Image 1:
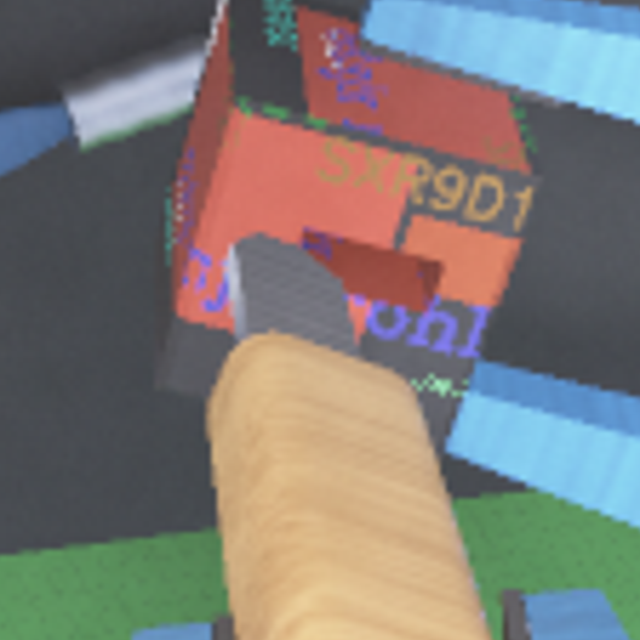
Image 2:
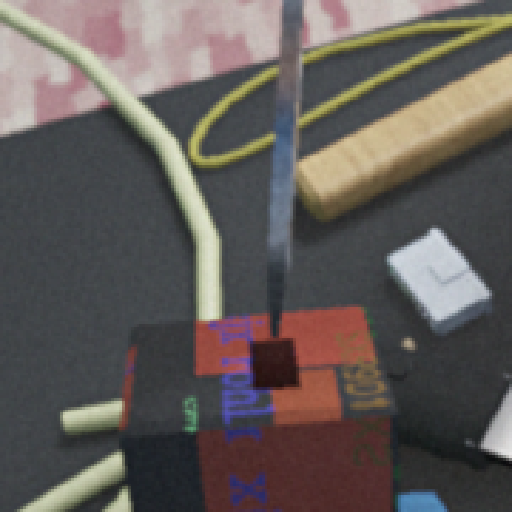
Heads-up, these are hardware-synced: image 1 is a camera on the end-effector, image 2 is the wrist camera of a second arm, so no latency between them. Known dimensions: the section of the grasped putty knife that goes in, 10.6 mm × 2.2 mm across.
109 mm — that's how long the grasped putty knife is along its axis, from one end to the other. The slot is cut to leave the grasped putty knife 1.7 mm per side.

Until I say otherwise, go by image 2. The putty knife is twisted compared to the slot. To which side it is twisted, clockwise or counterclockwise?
Clockwise

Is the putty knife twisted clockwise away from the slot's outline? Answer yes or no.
Yes

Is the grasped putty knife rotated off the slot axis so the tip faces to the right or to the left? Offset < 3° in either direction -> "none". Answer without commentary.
Left

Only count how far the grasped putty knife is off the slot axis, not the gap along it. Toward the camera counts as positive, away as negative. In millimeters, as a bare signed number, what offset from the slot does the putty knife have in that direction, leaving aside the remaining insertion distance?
-9.0

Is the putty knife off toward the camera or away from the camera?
away from the camera

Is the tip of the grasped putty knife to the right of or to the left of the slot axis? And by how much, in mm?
0.5 mm right

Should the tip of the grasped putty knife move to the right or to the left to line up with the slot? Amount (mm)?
0.5 mm left
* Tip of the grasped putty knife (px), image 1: [277, 244]
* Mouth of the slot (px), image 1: [367, 271]
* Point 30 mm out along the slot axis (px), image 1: [391, 428]
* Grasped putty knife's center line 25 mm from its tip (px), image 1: [297, 339]
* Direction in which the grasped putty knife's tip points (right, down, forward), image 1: [-0.13, -0.49, 0.86]
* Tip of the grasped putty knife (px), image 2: [275, 331]
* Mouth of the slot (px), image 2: [274, 363]
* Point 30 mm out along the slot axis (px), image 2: [254, 100]
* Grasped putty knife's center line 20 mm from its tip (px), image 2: [284, 168]
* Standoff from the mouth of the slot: 0.2 mm
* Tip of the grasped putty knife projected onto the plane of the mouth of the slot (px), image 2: [275, 333]
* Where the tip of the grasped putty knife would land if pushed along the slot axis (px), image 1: [277, 243]

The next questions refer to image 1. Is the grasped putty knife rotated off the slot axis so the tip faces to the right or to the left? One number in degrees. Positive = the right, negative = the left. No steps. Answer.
-2
